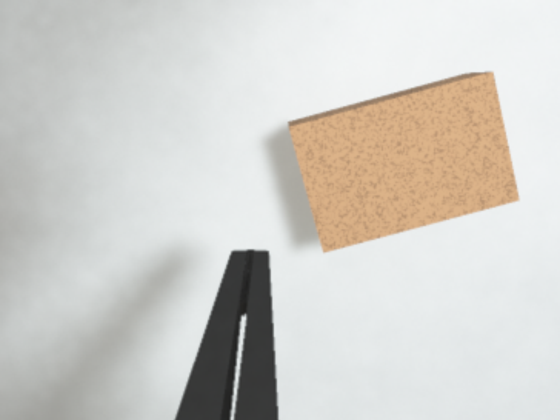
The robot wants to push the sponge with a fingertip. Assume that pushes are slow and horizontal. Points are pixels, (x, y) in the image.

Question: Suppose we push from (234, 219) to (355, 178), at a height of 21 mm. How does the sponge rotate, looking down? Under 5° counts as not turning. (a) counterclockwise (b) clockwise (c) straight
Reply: c
